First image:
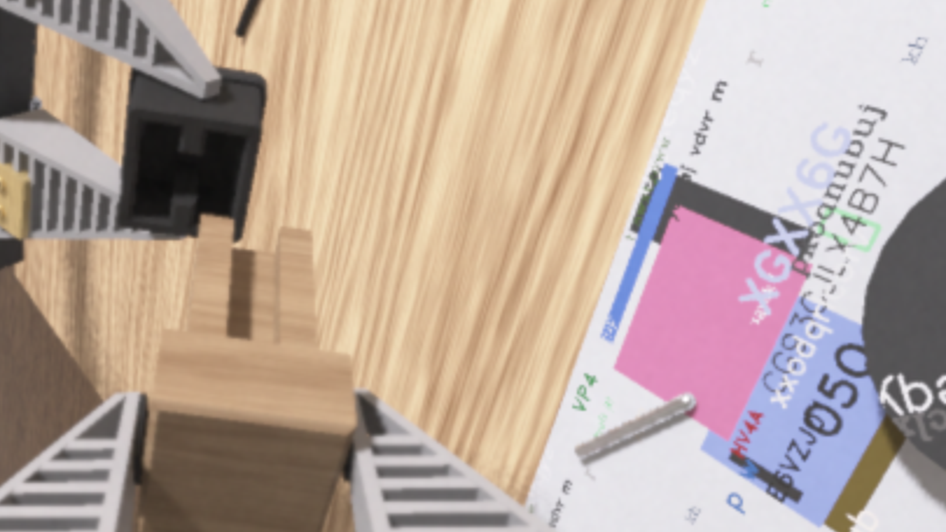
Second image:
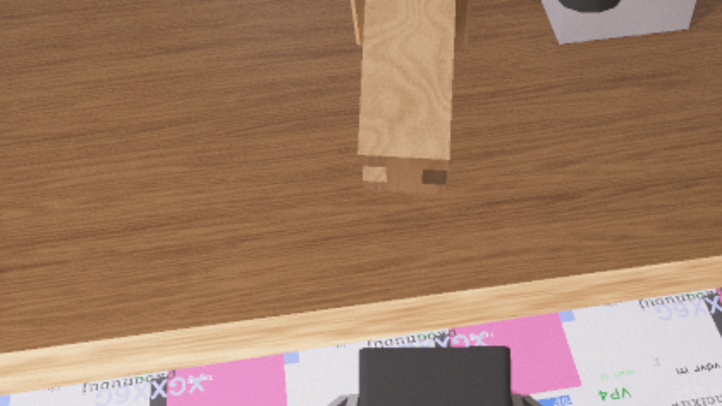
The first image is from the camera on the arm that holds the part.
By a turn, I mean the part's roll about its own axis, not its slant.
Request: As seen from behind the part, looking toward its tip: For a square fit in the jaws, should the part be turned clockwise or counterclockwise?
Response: Counterclockwise
